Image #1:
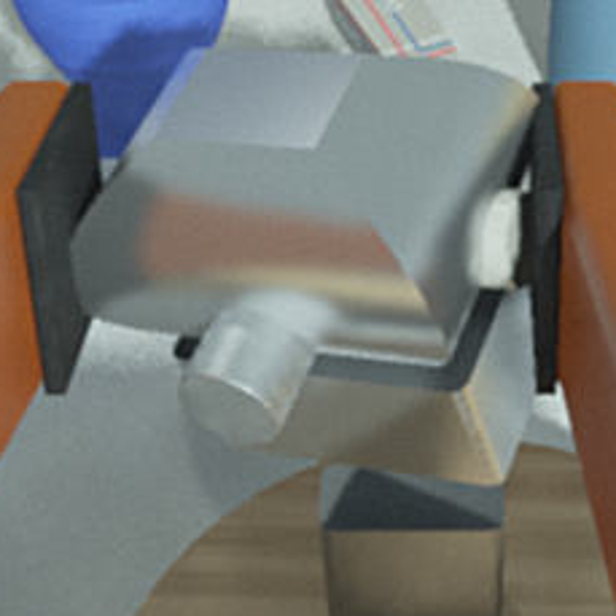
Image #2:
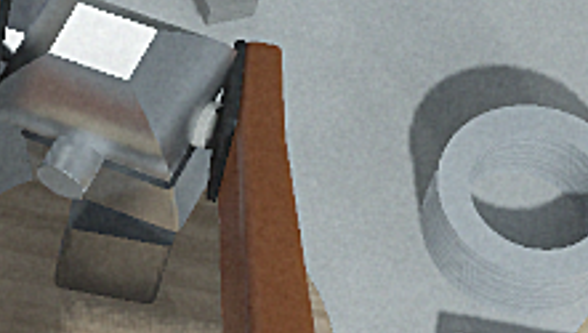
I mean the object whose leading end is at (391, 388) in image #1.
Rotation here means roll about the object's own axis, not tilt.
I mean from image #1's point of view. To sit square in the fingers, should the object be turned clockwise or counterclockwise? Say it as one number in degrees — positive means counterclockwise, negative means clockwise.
19
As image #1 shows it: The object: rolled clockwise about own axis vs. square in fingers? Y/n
yes
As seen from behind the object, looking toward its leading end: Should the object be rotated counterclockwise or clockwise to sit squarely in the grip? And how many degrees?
19° counterclockwise
